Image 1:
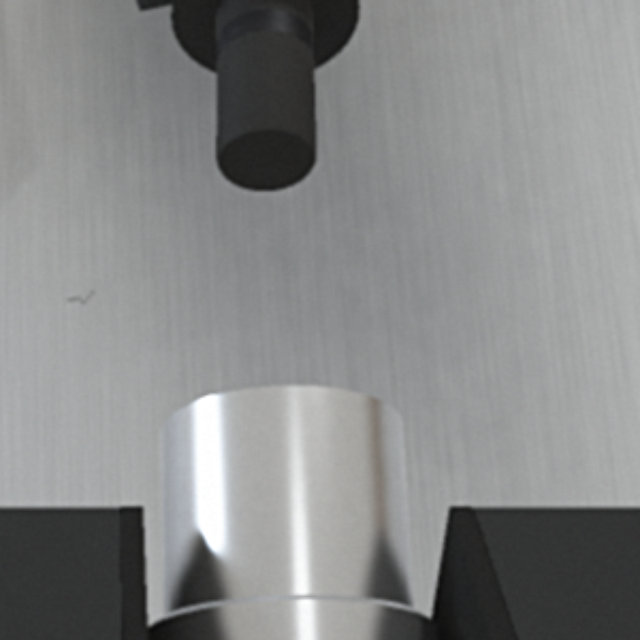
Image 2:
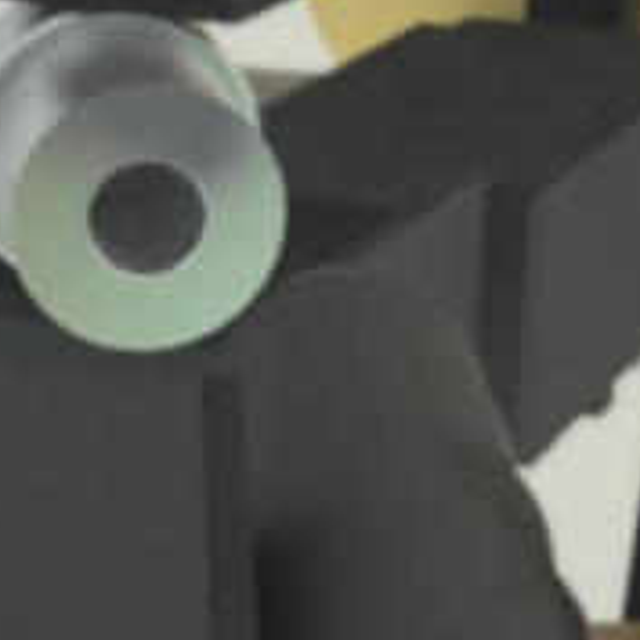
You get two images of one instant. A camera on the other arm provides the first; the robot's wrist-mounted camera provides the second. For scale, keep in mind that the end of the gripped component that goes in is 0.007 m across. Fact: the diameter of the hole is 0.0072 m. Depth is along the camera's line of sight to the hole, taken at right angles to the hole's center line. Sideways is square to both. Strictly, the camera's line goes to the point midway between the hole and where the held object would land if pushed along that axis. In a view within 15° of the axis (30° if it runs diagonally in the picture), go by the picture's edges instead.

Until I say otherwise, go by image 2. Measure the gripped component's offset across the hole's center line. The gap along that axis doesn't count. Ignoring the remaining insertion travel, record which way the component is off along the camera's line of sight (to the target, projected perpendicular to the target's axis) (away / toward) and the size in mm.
Away, 4.6 mm
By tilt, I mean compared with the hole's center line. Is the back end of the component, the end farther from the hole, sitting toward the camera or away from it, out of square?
Toward the camera
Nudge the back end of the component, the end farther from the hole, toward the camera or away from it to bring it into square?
Away from it
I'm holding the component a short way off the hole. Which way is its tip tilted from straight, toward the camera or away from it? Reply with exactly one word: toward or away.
away
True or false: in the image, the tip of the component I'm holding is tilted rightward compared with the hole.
True
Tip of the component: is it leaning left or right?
Right.
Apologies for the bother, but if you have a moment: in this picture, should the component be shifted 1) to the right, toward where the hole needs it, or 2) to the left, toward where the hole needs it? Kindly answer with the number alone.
2
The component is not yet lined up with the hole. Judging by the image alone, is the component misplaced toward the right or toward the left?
Toward the right
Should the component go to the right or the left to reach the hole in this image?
The left
